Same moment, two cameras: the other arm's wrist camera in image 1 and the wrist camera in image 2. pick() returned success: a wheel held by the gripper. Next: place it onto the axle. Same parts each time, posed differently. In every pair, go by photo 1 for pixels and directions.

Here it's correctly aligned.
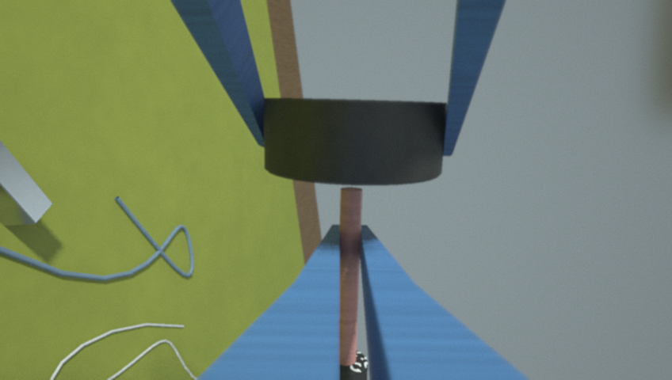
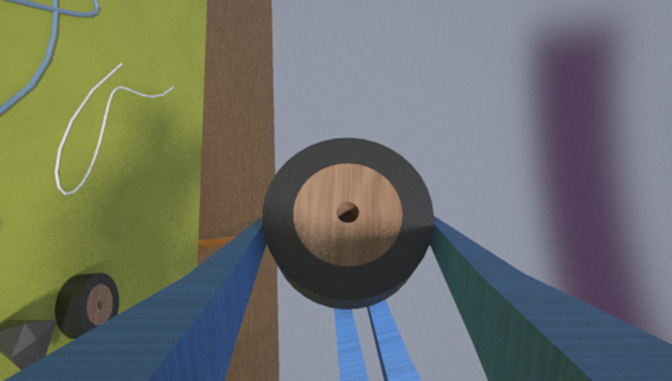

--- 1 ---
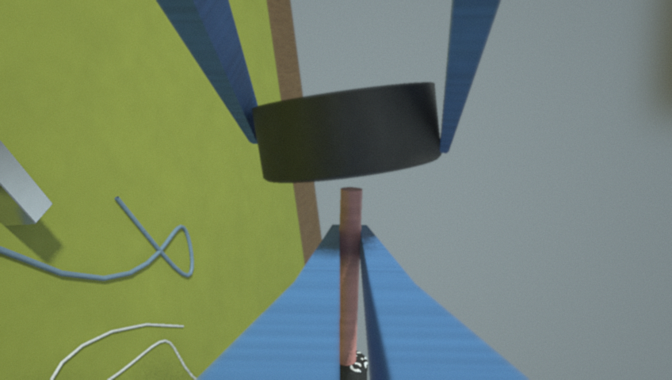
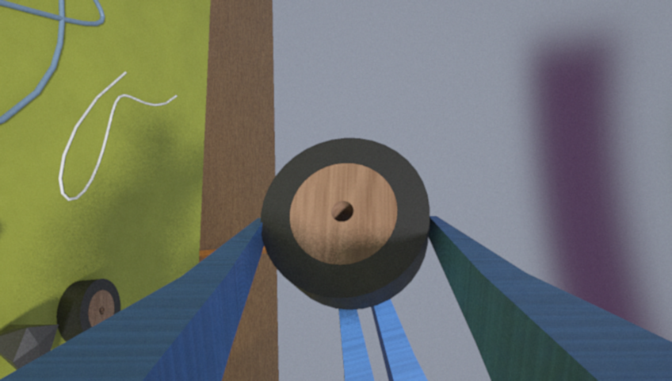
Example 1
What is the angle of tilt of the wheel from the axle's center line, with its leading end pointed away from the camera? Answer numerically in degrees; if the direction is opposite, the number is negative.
-2
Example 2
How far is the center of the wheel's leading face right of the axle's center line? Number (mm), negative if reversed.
0
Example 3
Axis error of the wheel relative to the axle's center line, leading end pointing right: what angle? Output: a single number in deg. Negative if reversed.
9
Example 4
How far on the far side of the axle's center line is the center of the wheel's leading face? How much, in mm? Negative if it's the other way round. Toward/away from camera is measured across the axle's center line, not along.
-1
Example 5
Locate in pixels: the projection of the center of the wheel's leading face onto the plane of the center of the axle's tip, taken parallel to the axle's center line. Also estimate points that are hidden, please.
(350, 189)

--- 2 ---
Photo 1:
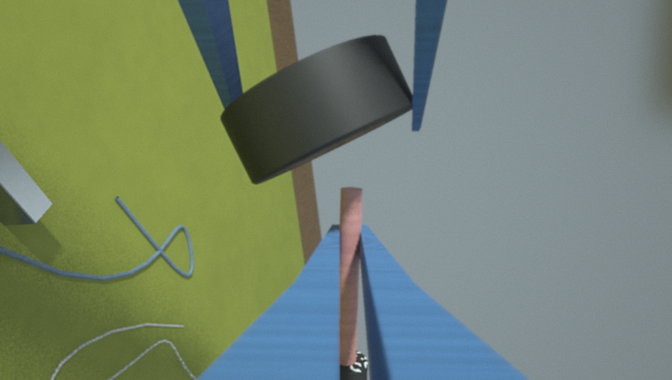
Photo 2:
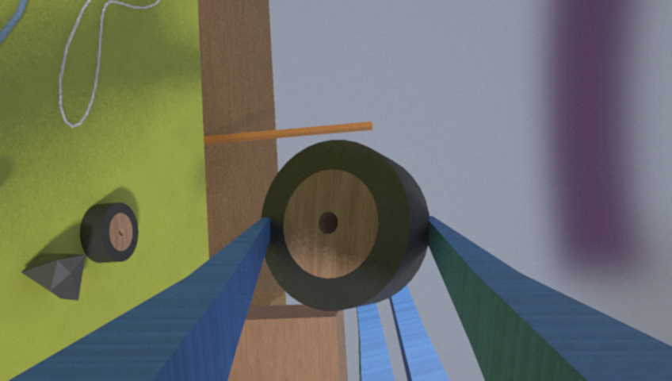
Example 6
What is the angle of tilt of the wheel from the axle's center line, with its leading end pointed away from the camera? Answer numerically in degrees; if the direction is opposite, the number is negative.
-7
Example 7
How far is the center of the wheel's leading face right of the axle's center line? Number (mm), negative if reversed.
-5
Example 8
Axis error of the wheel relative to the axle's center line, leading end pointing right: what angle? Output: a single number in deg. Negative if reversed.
28
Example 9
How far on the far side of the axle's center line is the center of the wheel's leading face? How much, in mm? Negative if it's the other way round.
-2
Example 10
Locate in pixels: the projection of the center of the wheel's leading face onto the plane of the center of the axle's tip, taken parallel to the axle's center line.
(334, 190)

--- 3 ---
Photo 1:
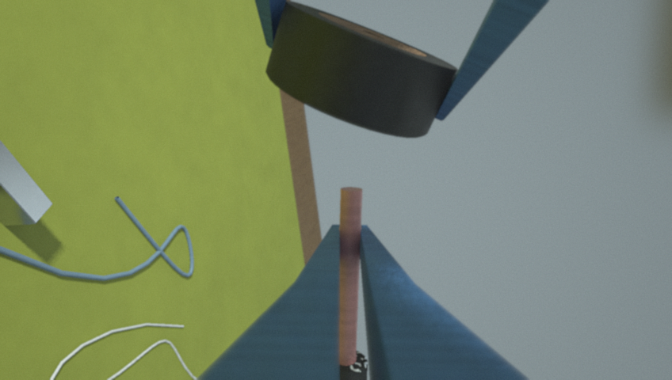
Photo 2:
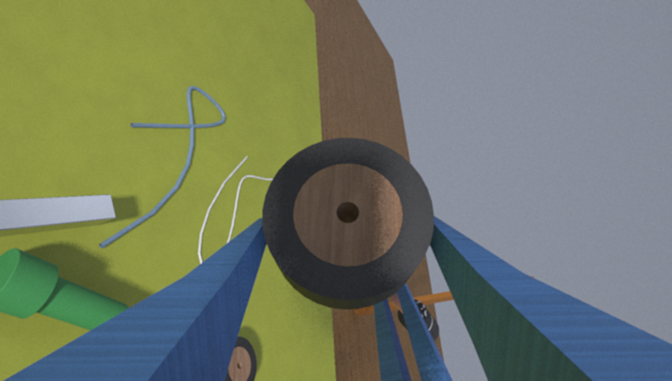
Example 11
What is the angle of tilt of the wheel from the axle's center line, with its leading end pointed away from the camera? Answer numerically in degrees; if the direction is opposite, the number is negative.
13
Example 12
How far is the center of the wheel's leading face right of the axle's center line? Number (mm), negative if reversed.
-2
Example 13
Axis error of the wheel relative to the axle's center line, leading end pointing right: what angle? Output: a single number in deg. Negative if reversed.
-19
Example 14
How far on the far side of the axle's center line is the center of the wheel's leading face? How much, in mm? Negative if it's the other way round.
7
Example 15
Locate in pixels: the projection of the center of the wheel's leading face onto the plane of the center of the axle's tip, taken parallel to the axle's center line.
(345, 184)
